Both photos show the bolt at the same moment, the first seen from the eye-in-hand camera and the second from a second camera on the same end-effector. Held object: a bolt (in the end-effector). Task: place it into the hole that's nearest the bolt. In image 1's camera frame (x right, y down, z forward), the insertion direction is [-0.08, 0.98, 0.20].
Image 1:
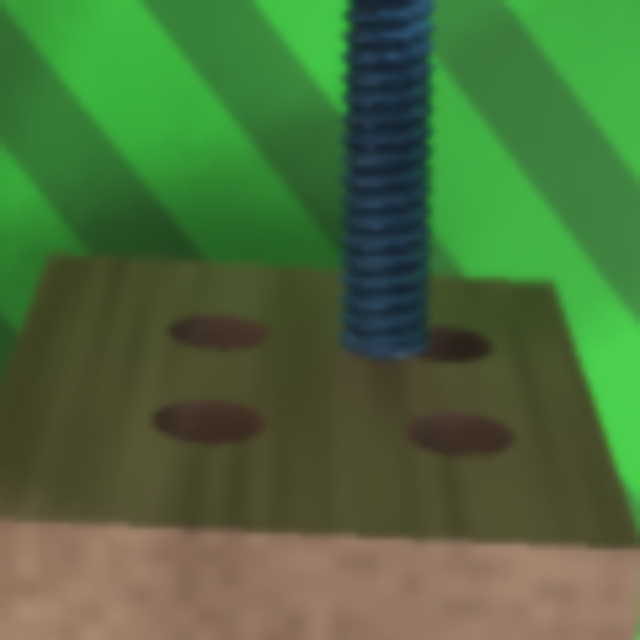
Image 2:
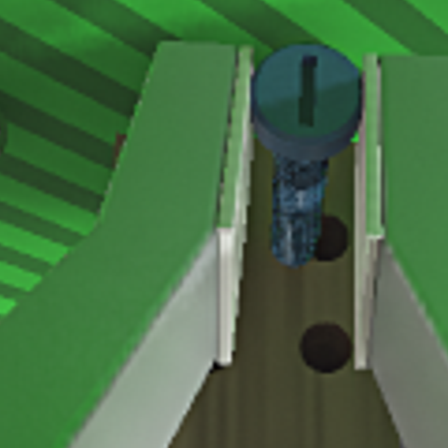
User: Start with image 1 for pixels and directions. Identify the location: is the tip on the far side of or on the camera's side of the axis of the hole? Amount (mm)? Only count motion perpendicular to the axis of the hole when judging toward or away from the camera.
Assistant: Camera's side, 2 mm
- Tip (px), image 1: [384, 343]
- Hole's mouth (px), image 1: [443, 343]
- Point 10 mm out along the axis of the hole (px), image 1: [456, 195]
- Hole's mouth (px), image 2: [324, 237]
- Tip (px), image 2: [294, 246]
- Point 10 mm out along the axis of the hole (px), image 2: [333, 208]
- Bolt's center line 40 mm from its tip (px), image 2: [306, 108]
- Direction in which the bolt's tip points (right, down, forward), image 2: [-0.11, 0.42, 0.90]
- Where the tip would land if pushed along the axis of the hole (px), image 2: [293, 246]
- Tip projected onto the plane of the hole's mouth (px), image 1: [384, 348]

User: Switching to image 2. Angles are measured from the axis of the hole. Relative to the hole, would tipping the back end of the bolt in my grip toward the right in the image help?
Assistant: Yes

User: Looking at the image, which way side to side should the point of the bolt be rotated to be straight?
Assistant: Left

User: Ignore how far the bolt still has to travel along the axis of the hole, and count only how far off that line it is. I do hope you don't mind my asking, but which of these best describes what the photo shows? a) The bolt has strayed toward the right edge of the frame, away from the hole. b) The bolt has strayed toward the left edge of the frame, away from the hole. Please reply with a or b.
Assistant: b
